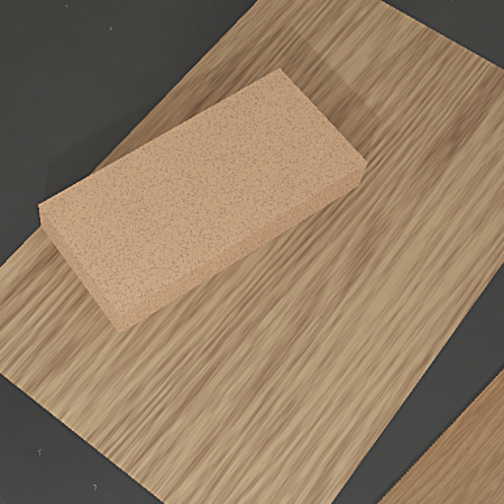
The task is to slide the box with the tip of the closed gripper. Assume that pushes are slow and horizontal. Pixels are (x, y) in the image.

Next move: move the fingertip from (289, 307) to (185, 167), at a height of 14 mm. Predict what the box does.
It slides along with almost no turn.

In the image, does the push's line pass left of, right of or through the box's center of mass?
Through it

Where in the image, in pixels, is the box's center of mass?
(203, 194)

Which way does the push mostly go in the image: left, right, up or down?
up
